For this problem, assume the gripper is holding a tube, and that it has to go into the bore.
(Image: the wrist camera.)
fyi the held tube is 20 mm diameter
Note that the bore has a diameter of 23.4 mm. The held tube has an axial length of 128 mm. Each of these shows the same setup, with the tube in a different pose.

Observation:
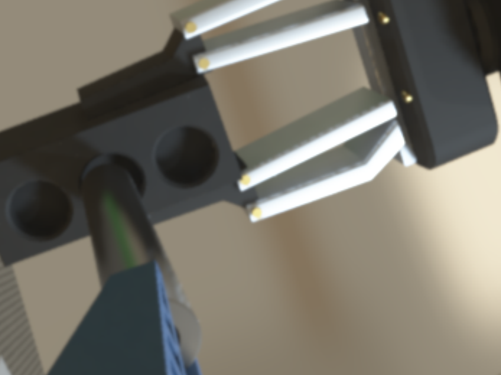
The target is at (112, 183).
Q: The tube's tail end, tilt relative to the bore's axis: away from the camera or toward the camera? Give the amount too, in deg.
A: toward, 5°

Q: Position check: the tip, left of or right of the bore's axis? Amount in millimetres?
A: left, 2.0 mm

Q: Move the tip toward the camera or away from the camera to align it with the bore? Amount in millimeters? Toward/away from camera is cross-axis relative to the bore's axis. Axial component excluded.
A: toward, 0.8 mm

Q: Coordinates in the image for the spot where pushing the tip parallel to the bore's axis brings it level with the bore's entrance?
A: (107, 185)

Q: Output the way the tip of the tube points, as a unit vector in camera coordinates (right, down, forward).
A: [-0.14, -0.14, 0.98]

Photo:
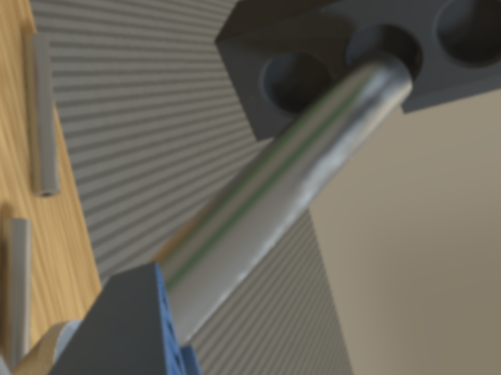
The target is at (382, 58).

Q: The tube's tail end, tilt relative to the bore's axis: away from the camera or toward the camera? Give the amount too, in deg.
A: away, 11°

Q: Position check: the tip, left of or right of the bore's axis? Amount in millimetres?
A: right, 0.3 mm

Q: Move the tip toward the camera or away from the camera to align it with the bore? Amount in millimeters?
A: toward, 3.5 mm

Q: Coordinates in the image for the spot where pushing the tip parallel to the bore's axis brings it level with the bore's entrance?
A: (382, 68)

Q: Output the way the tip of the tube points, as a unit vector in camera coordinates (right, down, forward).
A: [0.63, -0.49, 0.60]

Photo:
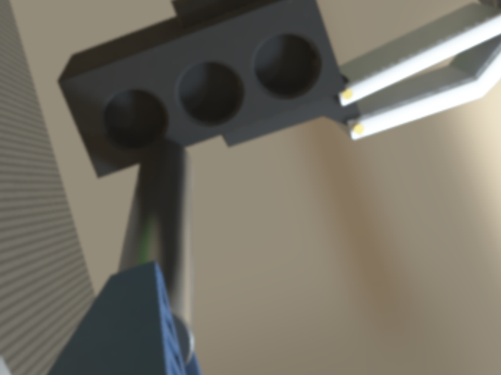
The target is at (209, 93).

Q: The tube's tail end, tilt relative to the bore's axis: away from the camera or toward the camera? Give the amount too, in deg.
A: toward, 2°

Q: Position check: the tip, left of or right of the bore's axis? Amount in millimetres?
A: left, 18.5 mm

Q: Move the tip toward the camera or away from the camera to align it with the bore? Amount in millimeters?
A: toward, 26.5 mm

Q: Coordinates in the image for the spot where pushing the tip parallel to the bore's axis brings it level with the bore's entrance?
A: (165, 164)

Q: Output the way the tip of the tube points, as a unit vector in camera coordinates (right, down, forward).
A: [0.04, -0.22, 0.98]

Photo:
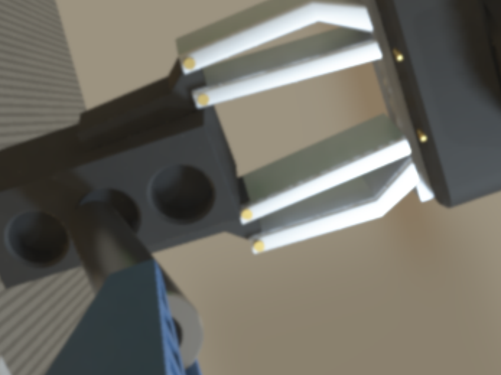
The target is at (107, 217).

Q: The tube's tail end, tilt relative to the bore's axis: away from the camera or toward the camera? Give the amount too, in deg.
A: toward, 21°

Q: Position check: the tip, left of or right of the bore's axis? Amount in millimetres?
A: left, 3.8 mm

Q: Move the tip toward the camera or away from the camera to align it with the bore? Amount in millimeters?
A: toward, 2.9 mm

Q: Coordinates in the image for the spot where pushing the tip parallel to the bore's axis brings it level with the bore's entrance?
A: (96, 221)

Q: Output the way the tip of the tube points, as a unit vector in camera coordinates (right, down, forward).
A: [-0.19, -0.02, 0.98]

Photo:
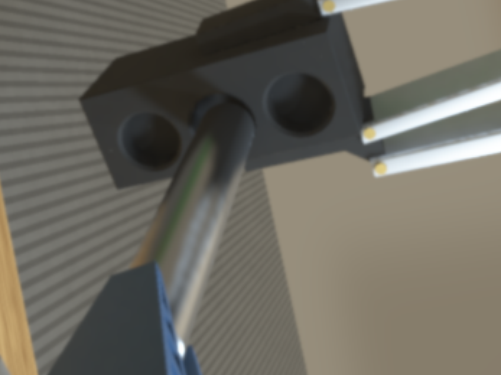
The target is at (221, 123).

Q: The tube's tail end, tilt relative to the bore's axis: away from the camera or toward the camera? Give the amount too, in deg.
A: toward, 3°

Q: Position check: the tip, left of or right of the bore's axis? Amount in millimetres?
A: right, 2.8 mm

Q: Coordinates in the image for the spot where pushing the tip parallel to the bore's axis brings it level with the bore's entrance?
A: (228, 125)

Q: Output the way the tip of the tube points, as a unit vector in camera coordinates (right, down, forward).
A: [0.24, -0.34, 0.91]

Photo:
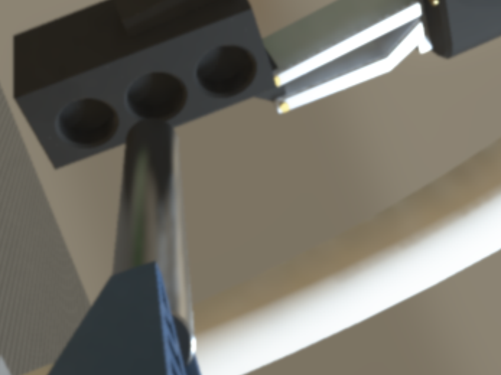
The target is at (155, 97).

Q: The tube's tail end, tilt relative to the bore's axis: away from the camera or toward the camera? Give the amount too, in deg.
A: toward, 19°

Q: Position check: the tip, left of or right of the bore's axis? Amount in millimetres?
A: left, 5.6 mm

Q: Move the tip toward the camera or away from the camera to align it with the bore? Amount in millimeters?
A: toward, 0.1 mm

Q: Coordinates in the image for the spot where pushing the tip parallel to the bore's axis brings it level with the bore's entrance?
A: (142, 101)

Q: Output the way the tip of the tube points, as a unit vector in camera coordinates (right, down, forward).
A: [0.00, -0.29, 0.96]

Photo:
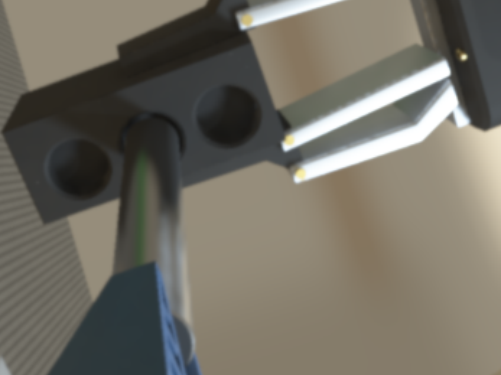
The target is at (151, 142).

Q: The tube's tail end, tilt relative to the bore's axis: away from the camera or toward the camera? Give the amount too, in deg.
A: 0°

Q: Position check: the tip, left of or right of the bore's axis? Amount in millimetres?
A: 0.0 mm

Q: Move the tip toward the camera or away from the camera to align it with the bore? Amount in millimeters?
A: 0.0 mm

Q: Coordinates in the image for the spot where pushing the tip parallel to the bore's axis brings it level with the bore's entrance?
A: (151, 142)

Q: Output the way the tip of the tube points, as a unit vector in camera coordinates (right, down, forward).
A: [0.00, -0.29, 0.96]

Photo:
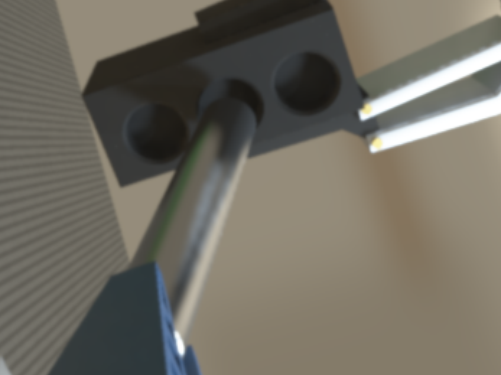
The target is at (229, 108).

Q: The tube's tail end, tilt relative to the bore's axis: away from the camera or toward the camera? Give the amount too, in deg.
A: away, 2°

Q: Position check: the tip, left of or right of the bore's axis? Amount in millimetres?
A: left, 0.8 mm

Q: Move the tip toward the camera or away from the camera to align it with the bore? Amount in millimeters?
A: toward, 2.1 mm

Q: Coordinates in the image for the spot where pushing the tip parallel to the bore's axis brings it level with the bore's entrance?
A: (228, 114)

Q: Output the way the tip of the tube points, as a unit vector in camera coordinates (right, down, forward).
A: [0.24, -0.35, 0.90]
